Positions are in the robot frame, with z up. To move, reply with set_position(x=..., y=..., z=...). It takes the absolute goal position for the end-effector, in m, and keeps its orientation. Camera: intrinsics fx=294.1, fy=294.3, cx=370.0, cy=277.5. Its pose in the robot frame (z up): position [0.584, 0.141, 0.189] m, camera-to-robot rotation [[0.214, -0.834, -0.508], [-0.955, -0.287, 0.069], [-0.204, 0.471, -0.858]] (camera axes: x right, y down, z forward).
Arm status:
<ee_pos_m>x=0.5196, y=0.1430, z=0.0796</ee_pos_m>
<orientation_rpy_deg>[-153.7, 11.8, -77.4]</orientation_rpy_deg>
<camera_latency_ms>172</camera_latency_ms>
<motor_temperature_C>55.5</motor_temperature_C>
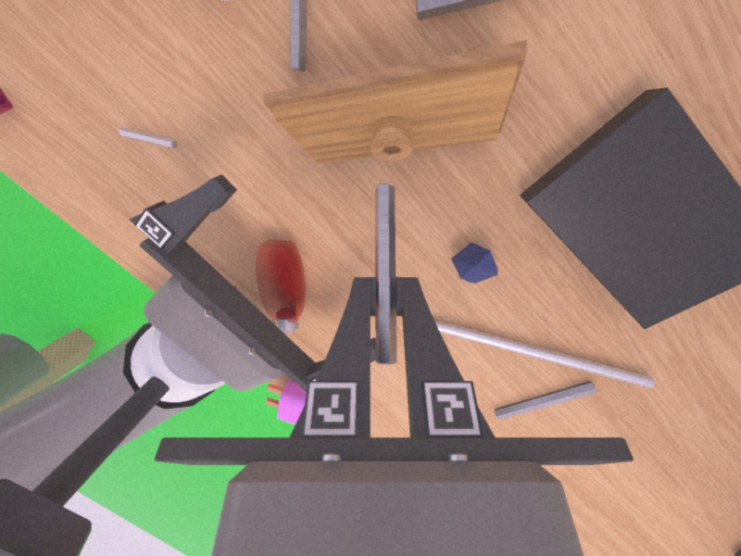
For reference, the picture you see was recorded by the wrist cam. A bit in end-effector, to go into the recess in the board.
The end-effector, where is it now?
x=0.5196, y=0.1430, z=0.0796
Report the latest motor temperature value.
55.5 C
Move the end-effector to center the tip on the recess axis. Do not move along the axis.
set_position(x=0.5146, y=0.1395, z=0.0699)
